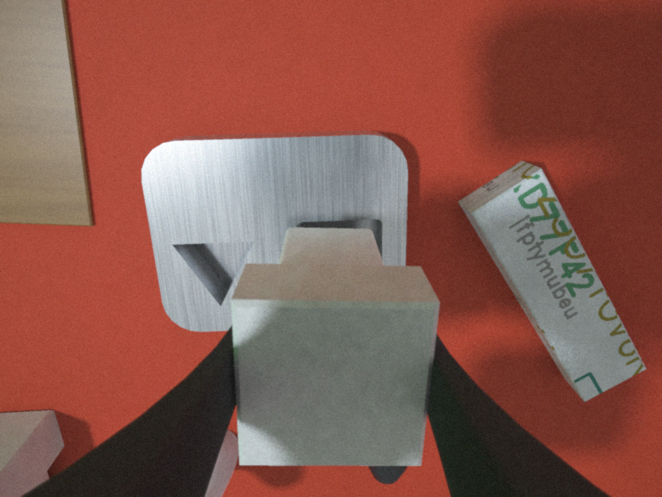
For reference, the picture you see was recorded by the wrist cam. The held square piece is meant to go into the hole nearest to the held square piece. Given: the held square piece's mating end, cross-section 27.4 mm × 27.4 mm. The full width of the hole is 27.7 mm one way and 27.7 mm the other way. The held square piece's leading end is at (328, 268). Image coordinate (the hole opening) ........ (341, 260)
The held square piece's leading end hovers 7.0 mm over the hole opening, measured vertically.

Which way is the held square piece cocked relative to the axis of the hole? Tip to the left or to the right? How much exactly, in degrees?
Right, 1°
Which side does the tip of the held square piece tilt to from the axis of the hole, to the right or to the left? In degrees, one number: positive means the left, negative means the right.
-1
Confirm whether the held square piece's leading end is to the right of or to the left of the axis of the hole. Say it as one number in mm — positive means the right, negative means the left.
-4.4
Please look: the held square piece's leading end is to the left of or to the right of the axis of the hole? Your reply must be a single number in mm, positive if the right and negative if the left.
-4.4
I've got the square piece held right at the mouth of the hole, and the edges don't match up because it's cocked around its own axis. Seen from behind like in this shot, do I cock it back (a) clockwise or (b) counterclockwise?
b
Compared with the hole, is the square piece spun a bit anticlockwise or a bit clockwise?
clockwise
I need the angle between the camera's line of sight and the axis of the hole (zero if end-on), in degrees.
21°
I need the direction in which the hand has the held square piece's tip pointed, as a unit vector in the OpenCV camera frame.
[-0.02, -0.34, 0.94]
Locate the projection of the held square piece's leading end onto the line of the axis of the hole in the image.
(342, 267)
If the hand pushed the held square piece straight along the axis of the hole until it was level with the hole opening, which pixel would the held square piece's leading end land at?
(328, 260)
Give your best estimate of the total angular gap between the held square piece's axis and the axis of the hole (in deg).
1°
